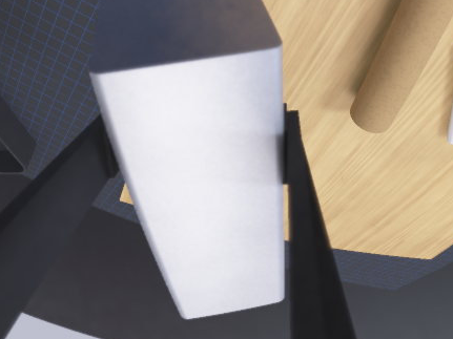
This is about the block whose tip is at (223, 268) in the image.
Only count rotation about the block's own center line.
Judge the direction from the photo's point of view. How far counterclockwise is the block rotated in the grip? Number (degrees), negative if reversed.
15
